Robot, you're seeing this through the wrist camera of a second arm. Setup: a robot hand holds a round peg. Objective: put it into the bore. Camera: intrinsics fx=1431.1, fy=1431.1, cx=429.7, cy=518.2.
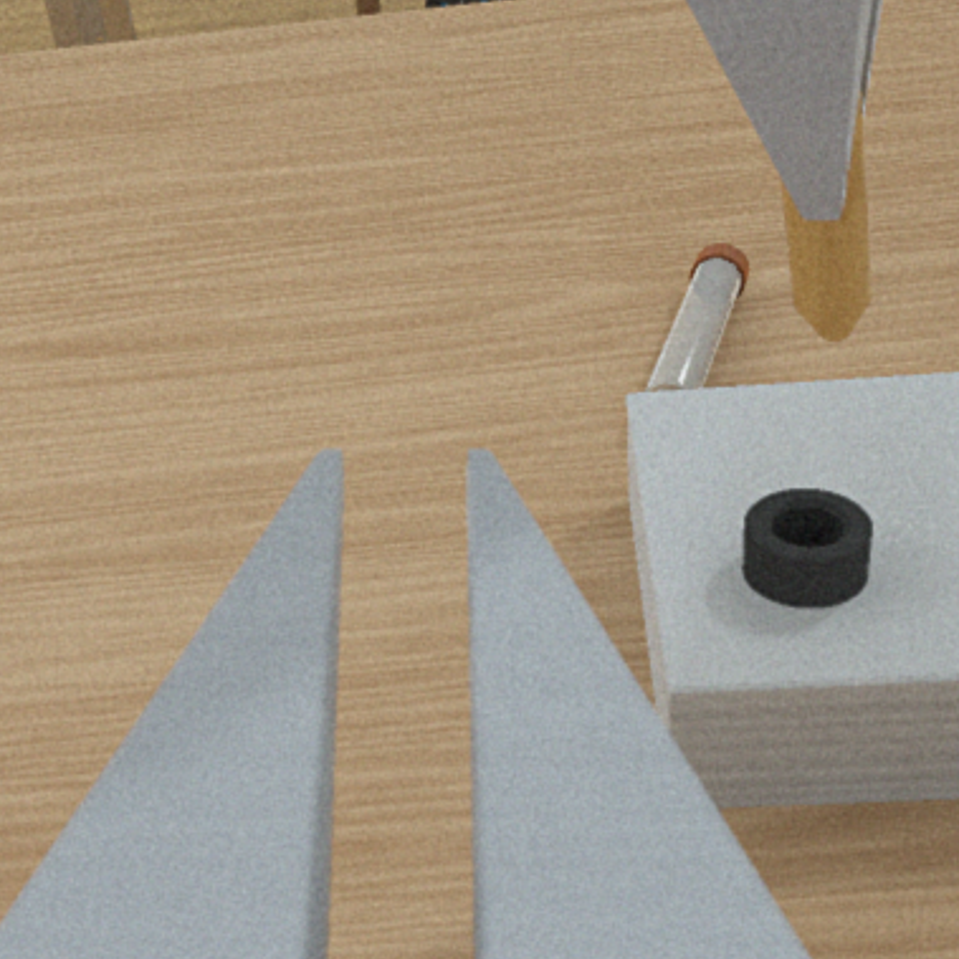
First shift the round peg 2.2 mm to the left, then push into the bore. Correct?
No. Swing the round peg's top 7° to the right and 13° further from the camera, pivoting on its tip. Then make that move, and slide it straight in.

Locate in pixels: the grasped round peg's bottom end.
x=835, y=332

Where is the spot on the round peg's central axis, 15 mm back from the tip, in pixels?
x=828, y=253

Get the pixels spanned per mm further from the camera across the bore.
3.5

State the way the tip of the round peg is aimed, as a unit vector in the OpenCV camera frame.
[0.26, 0.67, 0.70]

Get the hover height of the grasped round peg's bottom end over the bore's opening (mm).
36.0 mm

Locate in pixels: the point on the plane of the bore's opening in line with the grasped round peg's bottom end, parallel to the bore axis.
x=821, y=524

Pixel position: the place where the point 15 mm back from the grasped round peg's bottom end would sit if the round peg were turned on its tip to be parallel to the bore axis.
x=842, y=240
